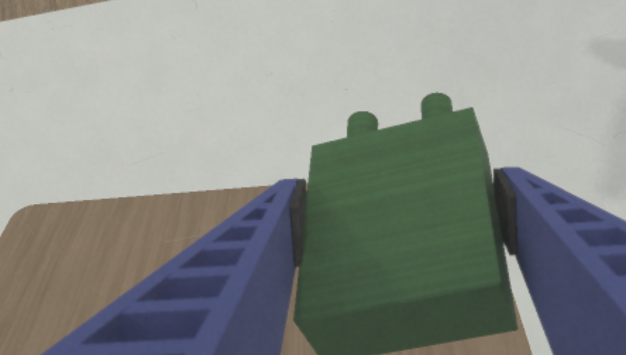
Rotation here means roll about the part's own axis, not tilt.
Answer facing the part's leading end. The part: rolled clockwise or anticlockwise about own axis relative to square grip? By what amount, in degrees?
clockwise, 16 degrees
